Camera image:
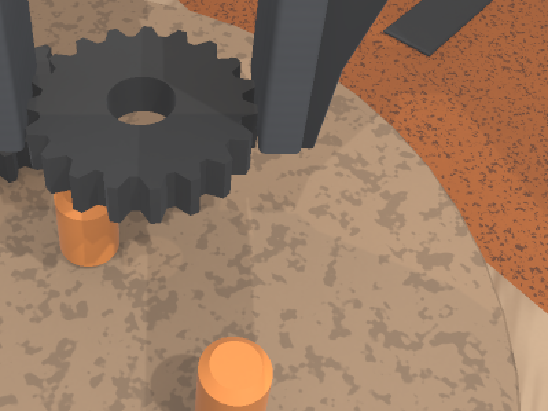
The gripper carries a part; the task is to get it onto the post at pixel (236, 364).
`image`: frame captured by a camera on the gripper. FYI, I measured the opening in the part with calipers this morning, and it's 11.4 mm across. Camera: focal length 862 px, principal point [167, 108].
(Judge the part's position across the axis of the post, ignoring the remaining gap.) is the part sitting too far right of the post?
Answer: no

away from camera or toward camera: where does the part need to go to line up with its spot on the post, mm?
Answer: toward camera, 36.0 mm

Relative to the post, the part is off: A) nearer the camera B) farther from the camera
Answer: B

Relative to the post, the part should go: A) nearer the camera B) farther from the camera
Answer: A

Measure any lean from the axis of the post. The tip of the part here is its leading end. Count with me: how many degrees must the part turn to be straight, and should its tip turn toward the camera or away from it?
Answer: 2 degrees, away from the camera.
